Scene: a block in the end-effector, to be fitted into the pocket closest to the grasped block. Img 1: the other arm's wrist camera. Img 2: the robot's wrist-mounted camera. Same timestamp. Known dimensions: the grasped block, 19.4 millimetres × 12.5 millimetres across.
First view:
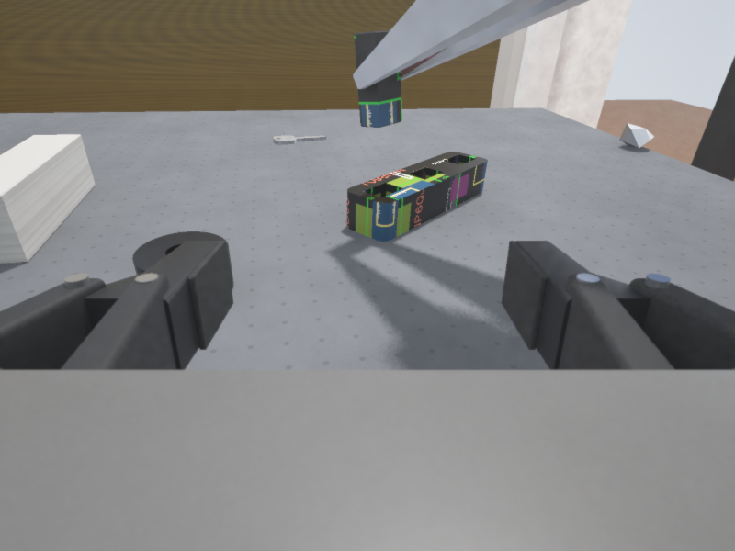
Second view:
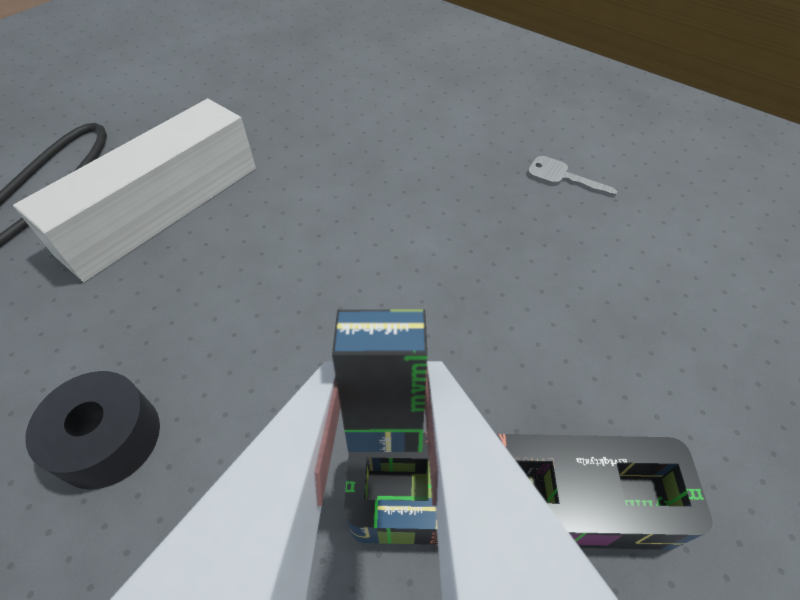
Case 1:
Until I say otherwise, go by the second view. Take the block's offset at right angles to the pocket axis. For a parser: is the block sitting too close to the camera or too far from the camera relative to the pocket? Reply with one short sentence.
It is too far from the camera.

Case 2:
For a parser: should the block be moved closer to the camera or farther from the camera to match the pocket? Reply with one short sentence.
It should be moved closer to the camera.

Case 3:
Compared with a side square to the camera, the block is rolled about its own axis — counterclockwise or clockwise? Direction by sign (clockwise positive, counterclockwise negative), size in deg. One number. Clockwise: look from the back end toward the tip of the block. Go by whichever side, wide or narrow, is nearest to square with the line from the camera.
4

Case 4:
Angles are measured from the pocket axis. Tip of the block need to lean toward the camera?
No

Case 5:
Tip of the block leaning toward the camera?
Yes

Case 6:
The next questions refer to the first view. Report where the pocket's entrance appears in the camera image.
x=383, y=189

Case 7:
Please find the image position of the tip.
x=381, y=124

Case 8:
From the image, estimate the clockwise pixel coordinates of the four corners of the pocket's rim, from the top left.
x=362, y=191, x=385, y=182, x=404, y=188, x=381, y=197

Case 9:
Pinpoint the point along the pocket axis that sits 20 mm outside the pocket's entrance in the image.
x=385, y=154

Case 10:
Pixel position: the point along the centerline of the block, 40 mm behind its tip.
x=377, y=38

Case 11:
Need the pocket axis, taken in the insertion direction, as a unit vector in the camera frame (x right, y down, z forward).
[-0.03, 0.86, 0.51]

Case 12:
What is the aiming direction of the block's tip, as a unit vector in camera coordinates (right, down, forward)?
[0.07, 0.89, 0.45]

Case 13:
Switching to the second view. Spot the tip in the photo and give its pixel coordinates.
x=385, y=431

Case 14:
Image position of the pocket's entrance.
x=396, y=478

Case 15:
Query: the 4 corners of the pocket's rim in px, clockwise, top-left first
x=366, y=457, x=428, y=458, x=428, y=501, x=364, y=499

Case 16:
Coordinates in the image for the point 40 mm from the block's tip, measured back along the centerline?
x=380, y=337

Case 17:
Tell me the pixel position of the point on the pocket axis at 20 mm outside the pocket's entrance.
x=396, y=457

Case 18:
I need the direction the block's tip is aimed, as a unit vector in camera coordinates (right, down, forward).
[0.00, 0.69, 0.72]

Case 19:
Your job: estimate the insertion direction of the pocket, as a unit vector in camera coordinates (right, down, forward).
[0.00, 0.60, 0.80]

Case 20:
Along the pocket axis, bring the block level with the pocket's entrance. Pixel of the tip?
x=388, y=474

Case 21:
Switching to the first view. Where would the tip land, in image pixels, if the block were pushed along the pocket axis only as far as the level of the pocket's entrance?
x=378, y=190

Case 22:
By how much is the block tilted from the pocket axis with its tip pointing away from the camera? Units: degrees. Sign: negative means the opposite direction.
-4
